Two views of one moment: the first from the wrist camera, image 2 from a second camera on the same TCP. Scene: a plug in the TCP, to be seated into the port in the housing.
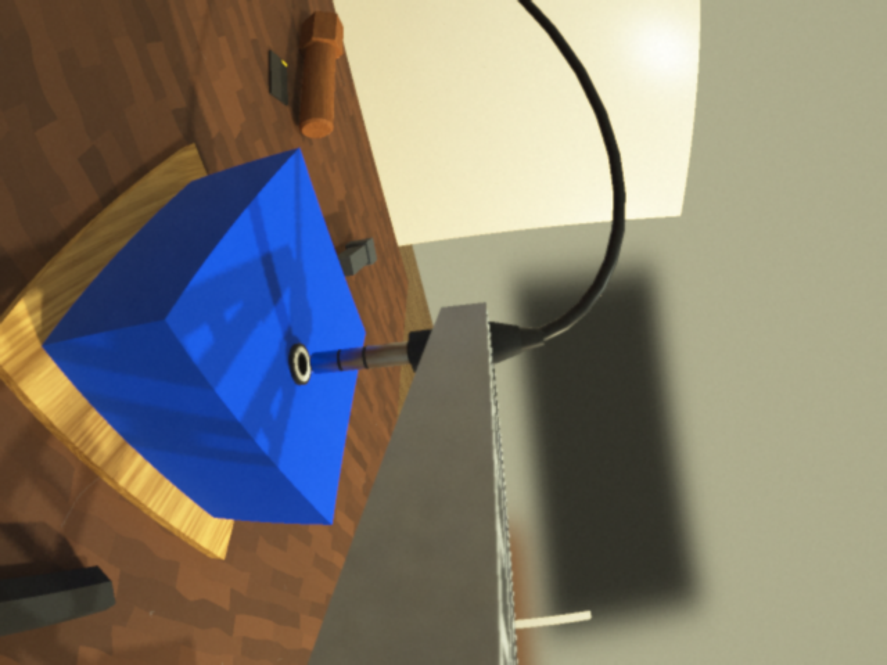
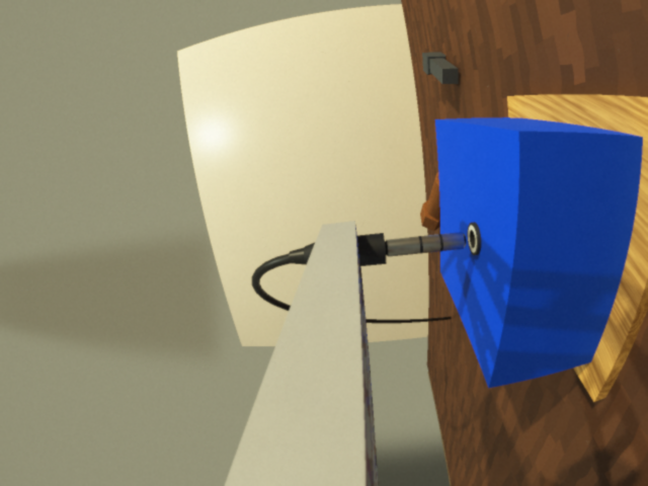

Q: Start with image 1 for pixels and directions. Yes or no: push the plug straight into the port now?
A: Yes. It's lined up and straight, so push it straight in.
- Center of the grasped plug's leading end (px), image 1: [312, 363]
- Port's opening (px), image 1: [302, 364]
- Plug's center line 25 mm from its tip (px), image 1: [395, 354]
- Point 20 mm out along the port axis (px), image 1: [366, 357]
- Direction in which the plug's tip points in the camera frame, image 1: [-0.99, 0.12, 0.10]
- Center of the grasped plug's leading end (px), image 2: [464, 240]
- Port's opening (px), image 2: [472, 238]
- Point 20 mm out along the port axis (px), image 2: [420, 244]
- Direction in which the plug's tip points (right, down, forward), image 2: [0.99, -0.10, -0.13]
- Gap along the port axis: 3.3 mm
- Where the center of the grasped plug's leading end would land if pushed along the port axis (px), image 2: [472, 239]
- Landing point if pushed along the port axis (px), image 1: [302, 364]
